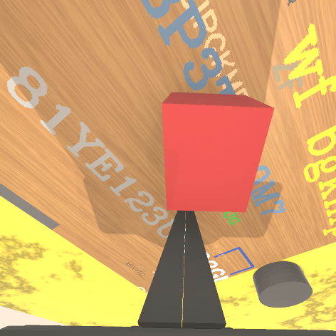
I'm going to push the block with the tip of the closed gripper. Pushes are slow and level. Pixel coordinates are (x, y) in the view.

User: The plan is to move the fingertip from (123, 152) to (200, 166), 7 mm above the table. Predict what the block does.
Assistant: It slides, and turns counterclockwise by about 25° (seen from above).
